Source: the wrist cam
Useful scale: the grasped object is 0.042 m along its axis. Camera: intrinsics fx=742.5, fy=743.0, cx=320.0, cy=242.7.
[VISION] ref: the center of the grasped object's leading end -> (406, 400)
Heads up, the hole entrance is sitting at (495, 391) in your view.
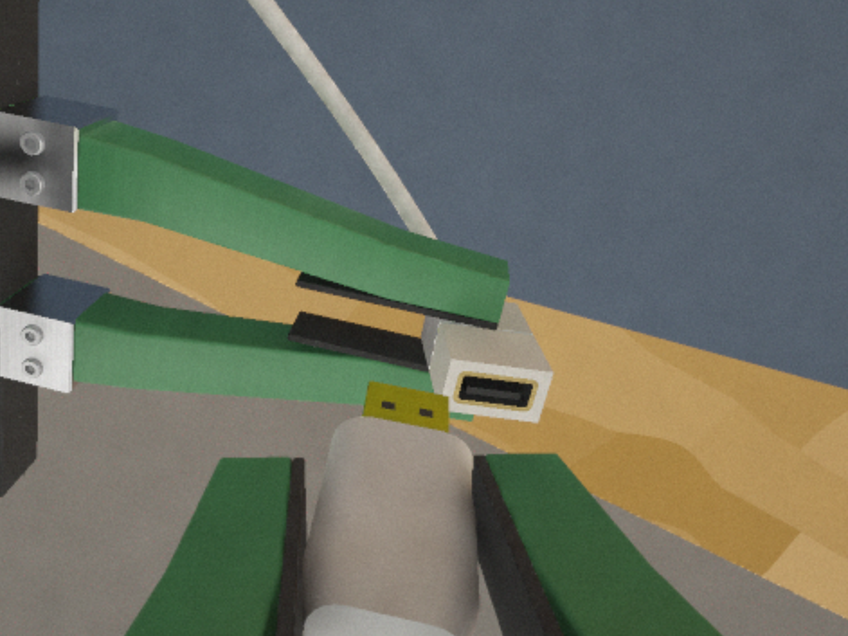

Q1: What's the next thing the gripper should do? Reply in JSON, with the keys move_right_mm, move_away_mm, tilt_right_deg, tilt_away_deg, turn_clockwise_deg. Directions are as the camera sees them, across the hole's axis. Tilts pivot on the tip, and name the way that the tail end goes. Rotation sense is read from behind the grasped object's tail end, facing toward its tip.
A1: {"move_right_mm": 13.9, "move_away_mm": 14.4, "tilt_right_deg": 8, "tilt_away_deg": 4, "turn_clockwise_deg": 1}

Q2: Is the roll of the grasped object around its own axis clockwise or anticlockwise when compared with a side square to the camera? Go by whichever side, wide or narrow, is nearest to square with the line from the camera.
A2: Clockwise

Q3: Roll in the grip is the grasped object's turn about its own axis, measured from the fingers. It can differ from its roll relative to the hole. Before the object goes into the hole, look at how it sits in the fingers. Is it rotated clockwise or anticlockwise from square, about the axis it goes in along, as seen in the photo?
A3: It's rotated clockwise from square.

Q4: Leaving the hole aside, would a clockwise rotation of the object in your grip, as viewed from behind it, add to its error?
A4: Yes
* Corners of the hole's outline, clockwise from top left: (463, 374), (533, 384), (526, 407), (457, 398)
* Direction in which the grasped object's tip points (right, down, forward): [0.16, -0.36, 0.92]
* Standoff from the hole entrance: 17 mm
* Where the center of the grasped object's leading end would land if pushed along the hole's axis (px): (396, 343)
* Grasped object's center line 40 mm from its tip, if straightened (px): (448, 634)
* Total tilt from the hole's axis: 9 degrees
